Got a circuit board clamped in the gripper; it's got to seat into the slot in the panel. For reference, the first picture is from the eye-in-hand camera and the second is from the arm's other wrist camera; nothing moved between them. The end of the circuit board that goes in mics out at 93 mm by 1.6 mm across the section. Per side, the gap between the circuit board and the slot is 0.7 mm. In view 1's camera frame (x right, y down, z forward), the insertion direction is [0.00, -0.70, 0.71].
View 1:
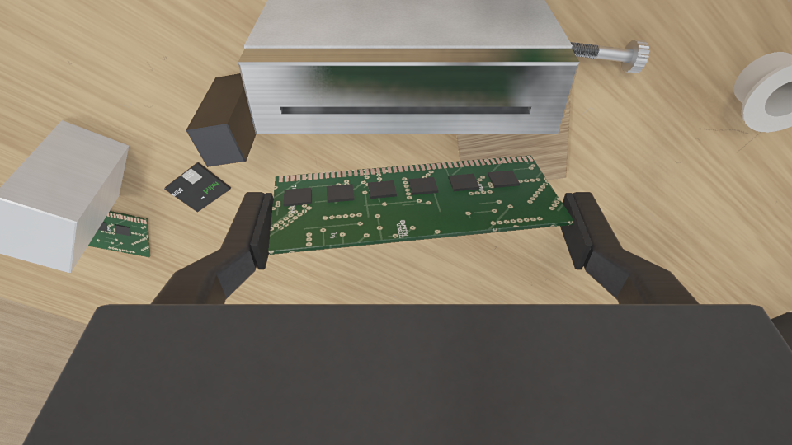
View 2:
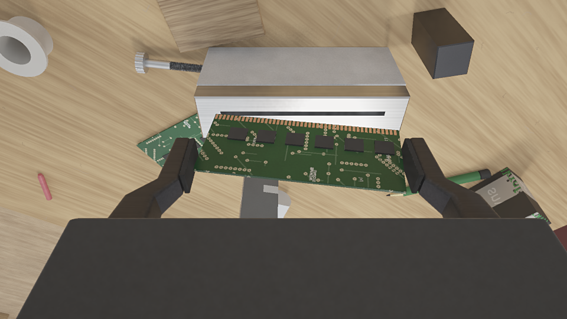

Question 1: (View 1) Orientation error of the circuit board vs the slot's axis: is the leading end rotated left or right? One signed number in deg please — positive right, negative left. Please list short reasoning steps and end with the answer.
Leading end at (406, 166)
30 mm back along its center line: (421, 220)
If it were straight, that would be at (408, 225)
The difference has a component of 13.5 px right
At about 3.18 px/mm, that's 13.5 / 3.18 = 4.2 mm
Its rear end leans asin(4.2 / 30) = 8° that way, so its leading end points left
=> -8
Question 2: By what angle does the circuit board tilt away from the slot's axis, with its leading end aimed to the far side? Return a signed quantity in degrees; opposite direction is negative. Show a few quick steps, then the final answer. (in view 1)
Leading end at (406, 166)
30 mm back along its center line: (421, 220)
If it were straight, that would be at (408, 225)
The difference has a component of 4.3 px to the near side
At about 2.25 px/mm, that's 4.3 / 2.25 = 1.9 mm
Its rear end leans asin(1.9 / 30) = 4° that way, so its leading end points to the far side
=> 4
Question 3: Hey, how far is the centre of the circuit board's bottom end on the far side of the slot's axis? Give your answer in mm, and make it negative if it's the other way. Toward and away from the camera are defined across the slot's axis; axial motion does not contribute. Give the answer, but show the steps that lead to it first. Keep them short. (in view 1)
View 1: leading end at (406, 166), slot at (405, 110)
View 2: leading end at (305, 122), slot at (302, 113)
Let g be the gap along the axis, d the offset away from view 1's camera, and s the offset to the right in view 1
s ≈ -0.2 mm
In view 1 it looks 19.9 mm out along the axis: 0.52 g + 0.85 d = 19.9
In view 2 it looks 4.6 mm out along the axis: 0.6 g - 0.8 d - 0.05 s = 4.6
Solving: g = 21.4 mm, d = 10.3 mm
=> 10.3
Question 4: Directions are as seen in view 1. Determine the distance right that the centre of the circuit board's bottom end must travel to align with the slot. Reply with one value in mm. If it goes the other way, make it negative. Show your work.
Leading end at (406, 166), slot at (405, 110)
Gap along the axis ≈ 21.4 mm
Pushed straight in, it lands at (405, 133)
Its miss has a component of 0.6 px left
Scale that way ≈ 2.59 px/mm
Offset = 0.6 / 2.59 = 0.2 mm
=> 0.2
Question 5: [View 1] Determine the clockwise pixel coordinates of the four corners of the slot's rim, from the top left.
(282, 106), (528, 106), (527, 114), (284, 114)
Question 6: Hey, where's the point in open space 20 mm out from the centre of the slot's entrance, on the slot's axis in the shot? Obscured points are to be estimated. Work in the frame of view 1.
(406, 141)
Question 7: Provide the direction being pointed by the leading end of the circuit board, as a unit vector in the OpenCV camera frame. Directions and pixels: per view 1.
[-0.14, -0.65, 0.75]
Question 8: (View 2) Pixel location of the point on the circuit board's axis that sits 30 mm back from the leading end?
(298, 167)
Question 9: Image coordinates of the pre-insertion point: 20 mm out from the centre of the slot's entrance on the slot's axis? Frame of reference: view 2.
(304, 136)
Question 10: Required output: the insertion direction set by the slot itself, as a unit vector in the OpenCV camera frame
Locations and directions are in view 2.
[0.00, -0.70, 0.72]
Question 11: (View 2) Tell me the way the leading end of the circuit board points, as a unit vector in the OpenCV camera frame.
[0.14, -0.74, 0.66]
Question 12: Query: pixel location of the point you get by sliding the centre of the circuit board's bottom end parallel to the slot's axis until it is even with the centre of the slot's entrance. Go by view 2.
(303, 98)
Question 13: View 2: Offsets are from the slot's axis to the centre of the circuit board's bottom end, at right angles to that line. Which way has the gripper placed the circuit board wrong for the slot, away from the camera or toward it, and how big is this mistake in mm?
Toward the camera, 10.2 mm.
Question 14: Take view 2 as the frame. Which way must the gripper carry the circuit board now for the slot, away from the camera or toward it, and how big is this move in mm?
Away from the camera, 10.2 mm.
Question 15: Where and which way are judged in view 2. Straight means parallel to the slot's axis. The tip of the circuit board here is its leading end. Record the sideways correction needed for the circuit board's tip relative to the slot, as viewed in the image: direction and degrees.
Left, 8°
